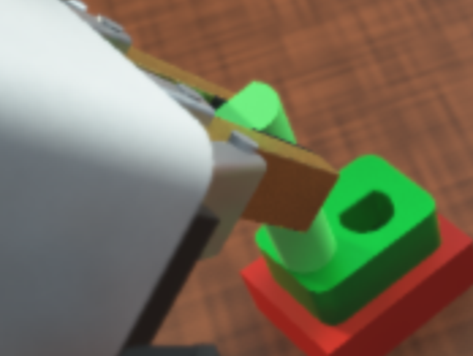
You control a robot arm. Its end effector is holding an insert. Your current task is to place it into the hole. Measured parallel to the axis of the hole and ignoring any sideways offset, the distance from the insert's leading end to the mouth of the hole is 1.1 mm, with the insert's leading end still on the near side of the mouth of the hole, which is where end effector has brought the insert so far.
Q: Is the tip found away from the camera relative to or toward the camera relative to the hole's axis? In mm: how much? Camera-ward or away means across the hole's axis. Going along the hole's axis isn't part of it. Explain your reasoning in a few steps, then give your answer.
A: Tip at (307, 248), hole at (366, 210)
Gap along the axis ≈ 1.1 mm
Pushed straight in, it lands at (308, 251)
Its miss has a component of 22.5 px toward the camera
Scale that way ≈ 3.09 px/mm
Offset = 22.5 / 3.09 = 7.3 mm
=> 7.3 mm toward
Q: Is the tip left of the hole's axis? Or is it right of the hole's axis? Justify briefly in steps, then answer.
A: Tip at (307, 248), hole at (366, 210)
Gap along the axis ≈ 1.1 mm
Pushed straight in, it lands at (308, 251)
Its miss has a component of 67.8 px left
Scale that way ≈ 4.17 px/mm
Offset = 67.8 / 4.17 = 16.3 mm
=> left
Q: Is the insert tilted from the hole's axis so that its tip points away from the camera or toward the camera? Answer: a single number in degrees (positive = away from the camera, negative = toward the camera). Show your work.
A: Tip at (307, 248)
30 mm back along its center line: (269, 164)
If it were straight, that would be at (271, 156)
The difference has a component of 7.2 px toward the camera
At about 3.33 px/mm, that's 7.2 / 3.33 = 2.2 mm
Its back end leans asin(2.2 / 30) = 4° that way, so its tip points away from the camera
=> +4
